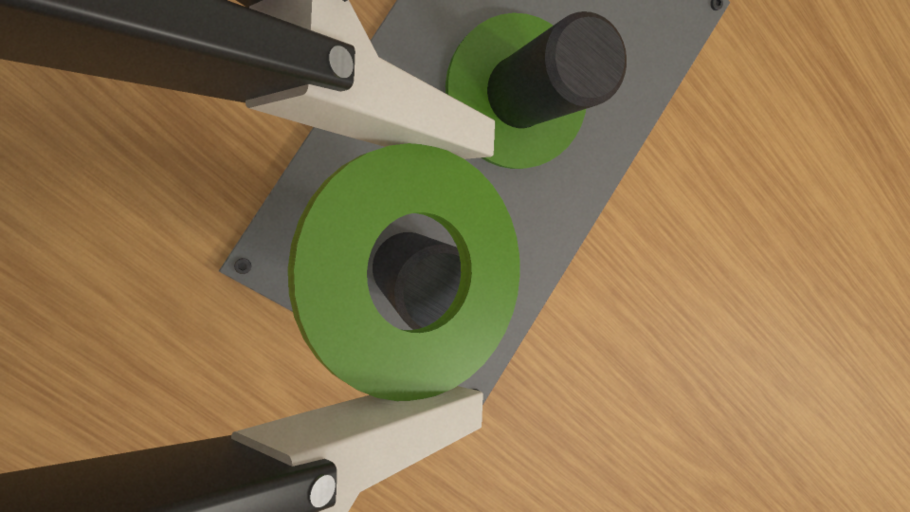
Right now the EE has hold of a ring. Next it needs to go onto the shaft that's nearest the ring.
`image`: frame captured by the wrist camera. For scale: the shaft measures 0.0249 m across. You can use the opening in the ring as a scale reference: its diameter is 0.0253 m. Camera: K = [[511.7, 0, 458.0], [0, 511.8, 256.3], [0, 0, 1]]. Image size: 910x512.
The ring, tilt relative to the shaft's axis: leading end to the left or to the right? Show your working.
Leading end at [412, 271]
10 mm back along its center line: [437, 274]
If it were straight, that would be at [422, 278]
The difference has a component of 15.1 px to the right
At about 4.91 px/mm, that's 15.1 / 4.91 = 3.1 mm
Its tail end leans asin(3.1 / 10) = 18° that way, so its leading end points to the left
Answer: left

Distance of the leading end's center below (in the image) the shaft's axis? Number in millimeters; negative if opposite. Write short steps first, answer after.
Leading end at [412, 271], shaft at [443, 292]
Gap along the axis ≈ 18.8 mm
Pushed straight on, it lands at [398, 261]
Its miss has a component of 33.7 px toward the top of the picture
Scale that way ≈ 3.87 px/mm
Offset = 33.7 / 3.87 = 8.7 mm
Answer: -8.7

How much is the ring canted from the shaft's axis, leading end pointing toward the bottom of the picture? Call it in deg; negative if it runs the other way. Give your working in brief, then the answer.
Leading end at [412, 271]
10 mm back along its center line: [437, 274]
If it were straight, that would be at [422, 278]
The difference has a component of 3.6 px toward the top of the picture
At about 4.97 px/mm, that's 3.6 / 4.97 = 0.7 mm
Its tail end leans asin(0.7 / 10) = 4° that way, so its leading end points toward the bottom of the picture
Answer: 4

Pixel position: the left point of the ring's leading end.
[287, 280]

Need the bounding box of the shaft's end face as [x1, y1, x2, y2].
[403, 253, 481, 331]

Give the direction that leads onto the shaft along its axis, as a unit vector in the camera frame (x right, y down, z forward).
[-0.28, -0.11, 0.95]

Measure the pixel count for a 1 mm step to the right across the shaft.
3.7

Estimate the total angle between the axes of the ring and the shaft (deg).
18
